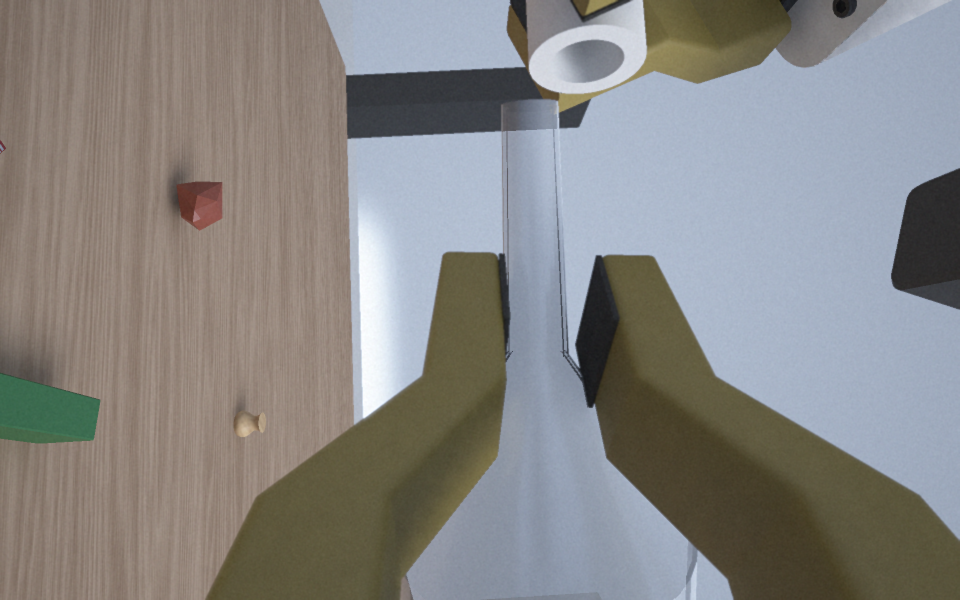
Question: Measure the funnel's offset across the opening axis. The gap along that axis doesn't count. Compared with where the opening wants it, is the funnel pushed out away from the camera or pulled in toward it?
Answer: Pulled in
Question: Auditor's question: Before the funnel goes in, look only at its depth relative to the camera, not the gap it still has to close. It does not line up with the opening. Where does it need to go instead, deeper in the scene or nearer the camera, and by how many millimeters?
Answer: Deeper in the scene, 4.9 mm
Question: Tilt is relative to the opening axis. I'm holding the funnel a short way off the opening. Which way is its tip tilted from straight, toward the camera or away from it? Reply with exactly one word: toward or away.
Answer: toward
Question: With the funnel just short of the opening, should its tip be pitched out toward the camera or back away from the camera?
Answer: Back away from the camera
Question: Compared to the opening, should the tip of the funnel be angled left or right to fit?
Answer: Left.
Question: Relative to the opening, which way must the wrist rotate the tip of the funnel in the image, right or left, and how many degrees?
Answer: Left, 2.0 degrees
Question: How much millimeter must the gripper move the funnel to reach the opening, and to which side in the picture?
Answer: 9.8 mm to the right
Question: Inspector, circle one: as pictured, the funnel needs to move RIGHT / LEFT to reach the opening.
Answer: Right
